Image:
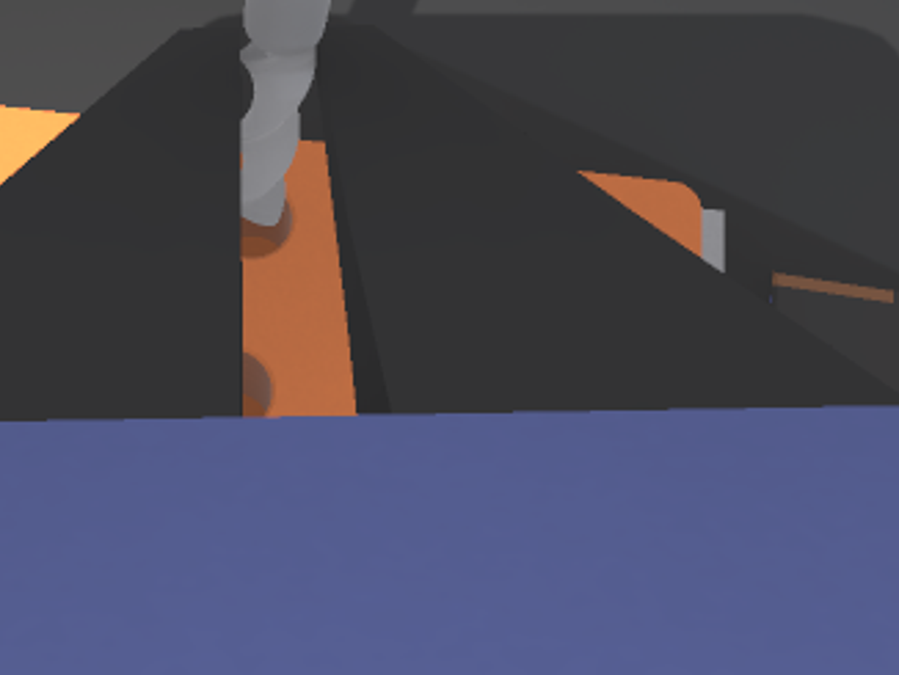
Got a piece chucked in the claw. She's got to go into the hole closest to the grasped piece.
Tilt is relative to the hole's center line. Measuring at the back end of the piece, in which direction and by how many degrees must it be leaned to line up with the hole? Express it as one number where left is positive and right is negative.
+4°

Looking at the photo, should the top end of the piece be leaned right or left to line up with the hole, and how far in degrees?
Left, 4°

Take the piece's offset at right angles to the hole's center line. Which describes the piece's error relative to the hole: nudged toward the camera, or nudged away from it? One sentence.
It's nudged toward the camera.

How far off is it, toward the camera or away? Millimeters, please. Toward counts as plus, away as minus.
+1 mm

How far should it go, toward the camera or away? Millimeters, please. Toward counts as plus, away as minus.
-1 mm
